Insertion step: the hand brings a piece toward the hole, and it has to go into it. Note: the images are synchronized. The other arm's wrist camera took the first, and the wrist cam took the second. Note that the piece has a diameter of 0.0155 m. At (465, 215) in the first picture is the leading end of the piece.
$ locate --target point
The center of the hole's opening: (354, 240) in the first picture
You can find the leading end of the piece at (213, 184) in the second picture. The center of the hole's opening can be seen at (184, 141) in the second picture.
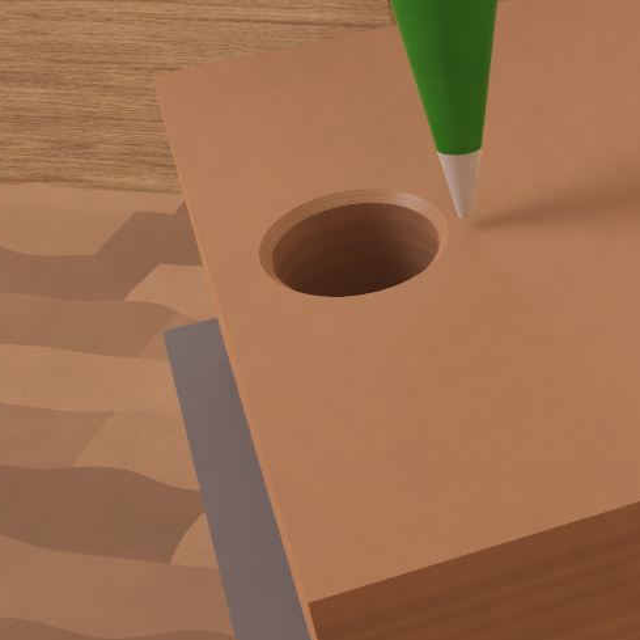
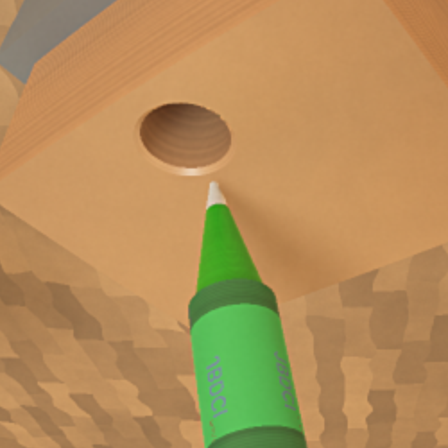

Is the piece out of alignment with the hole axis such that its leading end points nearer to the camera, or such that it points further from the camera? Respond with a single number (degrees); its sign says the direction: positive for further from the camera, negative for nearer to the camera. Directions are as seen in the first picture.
-12

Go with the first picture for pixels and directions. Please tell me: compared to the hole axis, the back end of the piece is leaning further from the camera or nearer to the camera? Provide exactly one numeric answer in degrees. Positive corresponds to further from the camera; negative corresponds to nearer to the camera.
12

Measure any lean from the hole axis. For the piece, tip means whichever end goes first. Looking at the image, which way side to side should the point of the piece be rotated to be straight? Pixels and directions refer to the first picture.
Right
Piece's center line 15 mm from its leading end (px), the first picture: (452, 75)
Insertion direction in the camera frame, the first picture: [0.05, 0.77, 0.64]
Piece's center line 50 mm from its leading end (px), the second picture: (249, 409)
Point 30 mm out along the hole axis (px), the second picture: (162, 272)
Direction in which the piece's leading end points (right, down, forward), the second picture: [-0.19, -0.75, 0.64]
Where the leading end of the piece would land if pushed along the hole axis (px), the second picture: (214, 179)
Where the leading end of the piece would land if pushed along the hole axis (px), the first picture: (467, 226)
